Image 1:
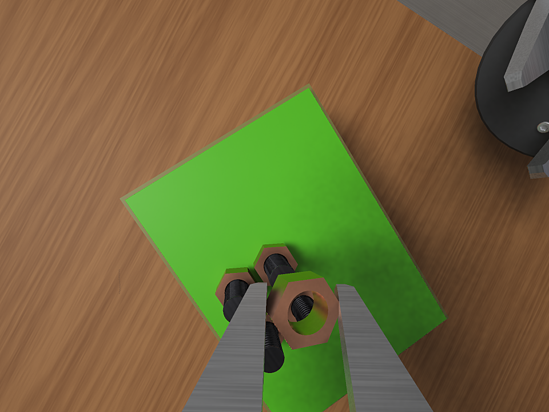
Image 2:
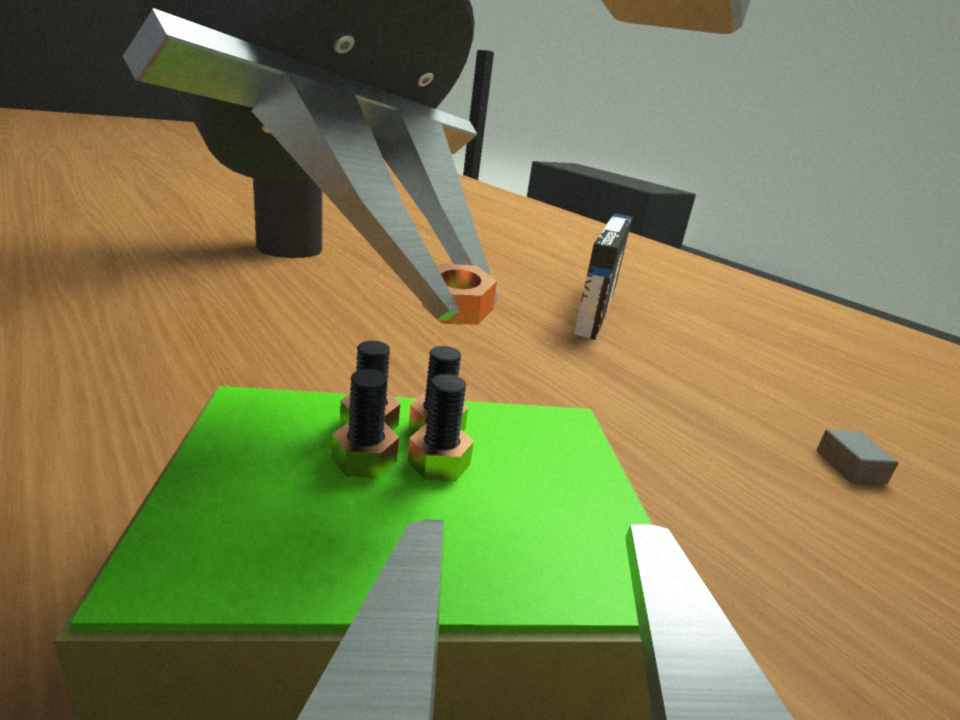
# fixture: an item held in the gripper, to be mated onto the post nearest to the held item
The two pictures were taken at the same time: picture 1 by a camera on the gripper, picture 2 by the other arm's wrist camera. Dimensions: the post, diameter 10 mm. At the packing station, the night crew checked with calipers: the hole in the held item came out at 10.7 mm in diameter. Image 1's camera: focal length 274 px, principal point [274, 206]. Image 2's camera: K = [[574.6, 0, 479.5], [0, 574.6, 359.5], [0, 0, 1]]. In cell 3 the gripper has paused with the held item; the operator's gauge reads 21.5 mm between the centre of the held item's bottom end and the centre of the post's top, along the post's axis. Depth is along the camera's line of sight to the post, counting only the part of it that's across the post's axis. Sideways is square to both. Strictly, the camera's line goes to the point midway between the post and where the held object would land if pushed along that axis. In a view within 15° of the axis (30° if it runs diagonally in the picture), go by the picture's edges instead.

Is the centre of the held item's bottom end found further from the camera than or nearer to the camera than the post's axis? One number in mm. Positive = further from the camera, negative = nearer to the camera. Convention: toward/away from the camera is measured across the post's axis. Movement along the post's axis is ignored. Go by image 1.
0.0
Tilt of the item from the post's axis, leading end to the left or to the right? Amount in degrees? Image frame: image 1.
Left, 9.6 degrees
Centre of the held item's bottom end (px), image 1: [295, 302]
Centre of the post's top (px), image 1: [283, 279]
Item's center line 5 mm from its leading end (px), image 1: [302, 308]
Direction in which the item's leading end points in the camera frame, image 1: [-0.28, 0.03, 0.96]
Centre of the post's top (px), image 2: [449, 381]
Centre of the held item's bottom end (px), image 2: [457, 308]
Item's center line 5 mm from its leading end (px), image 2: [459, 291]
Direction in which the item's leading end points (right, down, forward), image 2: [-0.10, 0.81, 0.57]
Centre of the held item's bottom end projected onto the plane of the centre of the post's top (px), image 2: [448, 381]
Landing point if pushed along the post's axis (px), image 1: [283, 279]
